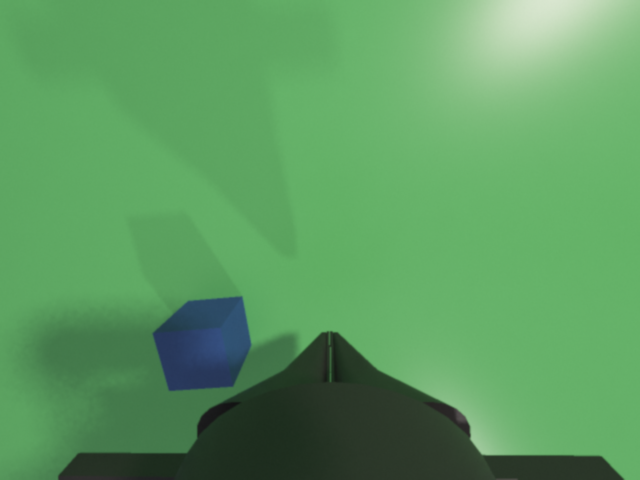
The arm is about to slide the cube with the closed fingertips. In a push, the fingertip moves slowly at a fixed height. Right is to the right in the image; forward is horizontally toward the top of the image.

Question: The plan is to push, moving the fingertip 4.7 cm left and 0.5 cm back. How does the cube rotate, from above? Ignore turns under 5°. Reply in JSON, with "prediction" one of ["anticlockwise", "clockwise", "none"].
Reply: {"prediction": "none"}

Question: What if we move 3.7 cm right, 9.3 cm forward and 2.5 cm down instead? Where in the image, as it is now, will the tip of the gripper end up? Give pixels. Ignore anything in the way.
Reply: (414, 125)

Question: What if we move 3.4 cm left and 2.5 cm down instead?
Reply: (265, 314)
